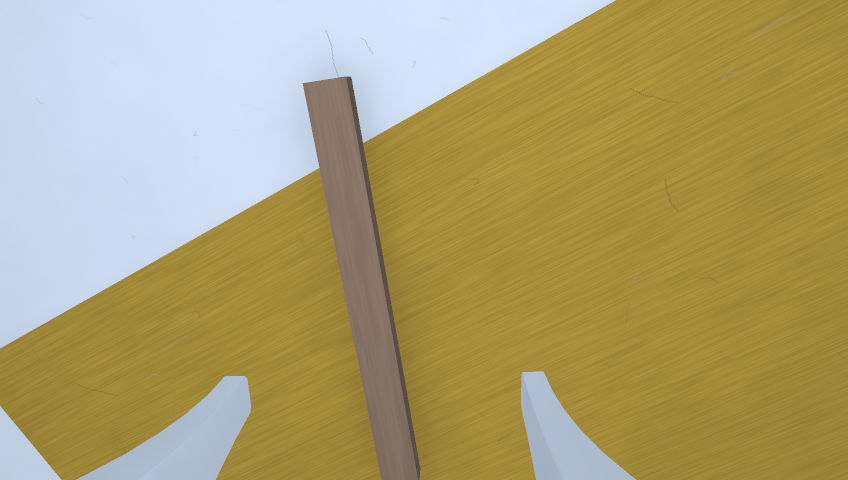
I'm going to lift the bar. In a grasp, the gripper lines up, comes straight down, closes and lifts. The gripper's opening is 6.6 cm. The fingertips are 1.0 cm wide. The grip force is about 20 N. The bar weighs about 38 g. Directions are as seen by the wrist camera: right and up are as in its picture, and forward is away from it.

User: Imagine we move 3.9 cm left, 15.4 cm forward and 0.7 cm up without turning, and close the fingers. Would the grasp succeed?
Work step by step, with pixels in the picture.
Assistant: Open fingertips: (267, 297) and (392, 295)
Their height above the table: 0.6 cm
Way in: clear.
The fingers overlap it by 0.8 cm from their tips.
Width at the pads: 2.0 cm
Once gripped, the pads press on it head-on.
Weight: about 38 g
Center of mass: (368, 299), 0.2 cm horizontally from the middle of where it's gripped
The pads can hold that.
Answer: Yes
